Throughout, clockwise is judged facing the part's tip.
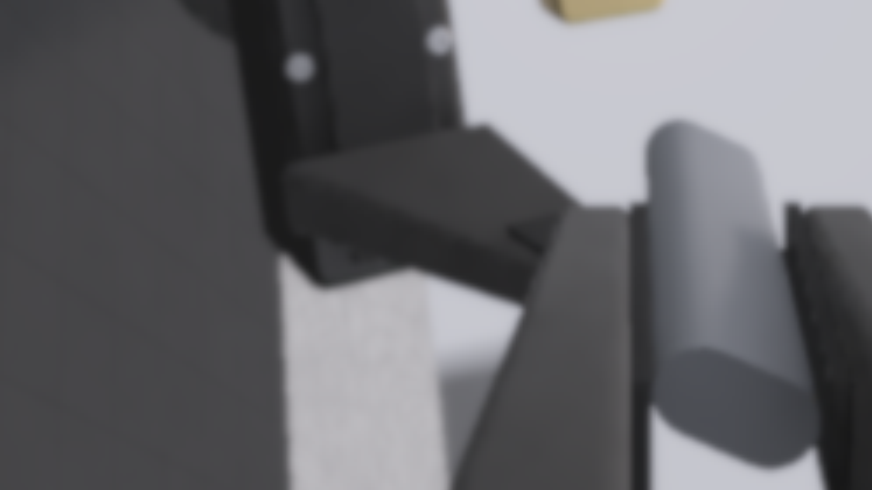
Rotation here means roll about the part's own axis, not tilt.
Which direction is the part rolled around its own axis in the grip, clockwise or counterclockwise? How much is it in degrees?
Counterclockwise, 26°
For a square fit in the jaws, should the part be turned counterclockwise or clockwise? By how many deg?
Clockwise, 26°
